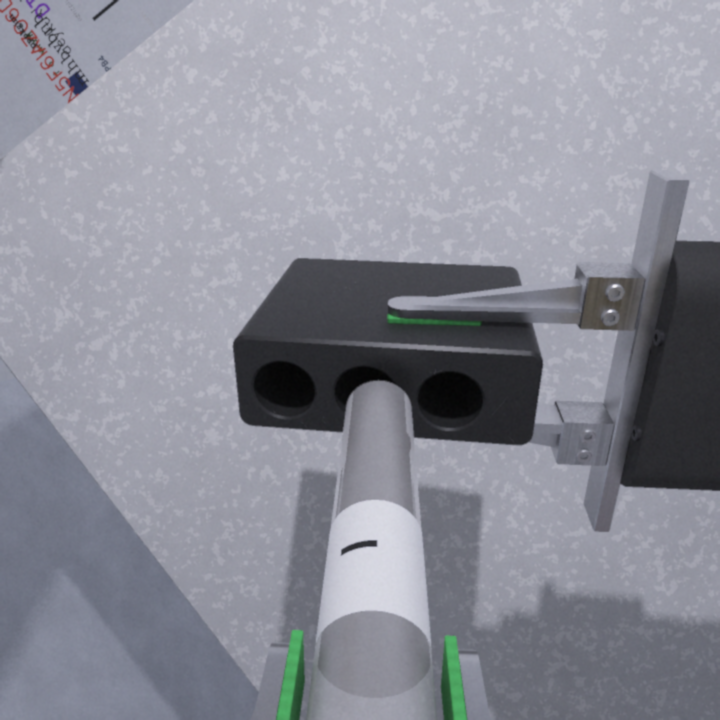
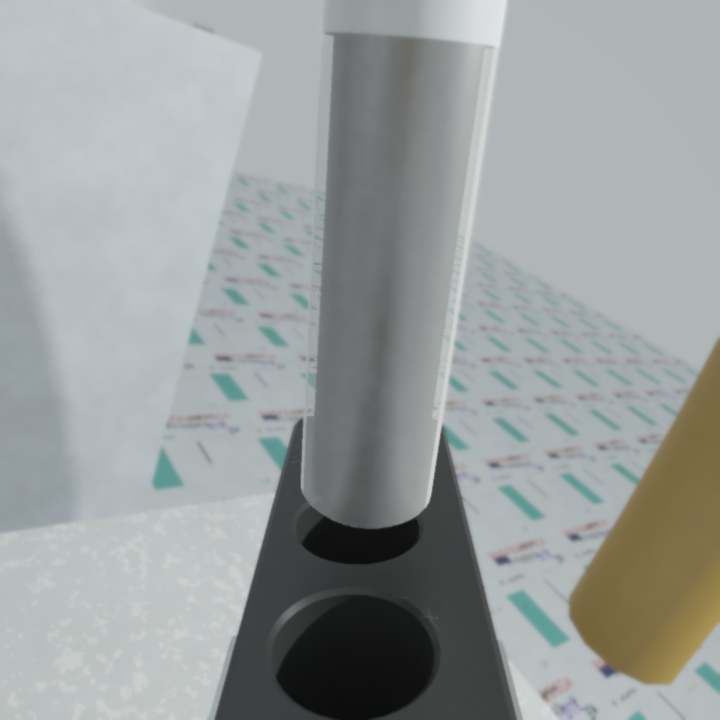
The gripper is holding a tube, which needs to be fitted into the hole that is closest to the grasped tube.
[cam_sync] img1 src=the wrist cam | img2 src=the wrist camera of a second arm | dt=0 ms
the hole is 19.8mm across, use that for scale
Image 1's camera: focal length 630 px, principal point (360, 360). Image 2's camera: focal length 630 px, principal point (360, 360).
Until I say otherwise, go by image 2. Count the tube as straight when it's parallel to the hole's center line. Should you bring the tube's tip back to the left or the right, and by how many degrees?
The right, 4°
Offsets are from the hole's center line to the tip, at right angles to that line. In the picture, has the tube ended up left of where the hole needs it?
No
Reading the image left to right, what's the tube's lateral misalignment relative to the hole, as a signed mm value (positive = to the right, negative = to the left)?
+1.2 mm
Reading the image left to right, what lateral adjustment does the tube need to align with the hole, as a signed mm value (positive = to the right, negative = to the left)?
-1.2 mm
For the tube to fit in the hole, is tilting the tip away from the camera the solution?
No
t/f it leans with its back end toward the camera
true
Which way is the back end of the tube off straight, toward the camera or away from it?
Toward the camera, by 6°.
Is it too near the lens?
Yes
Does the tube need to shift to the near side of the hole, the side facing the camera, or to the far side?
far
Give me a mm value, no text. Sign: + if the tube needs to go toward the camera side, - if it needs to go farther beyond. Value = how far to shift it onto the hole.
-5.1
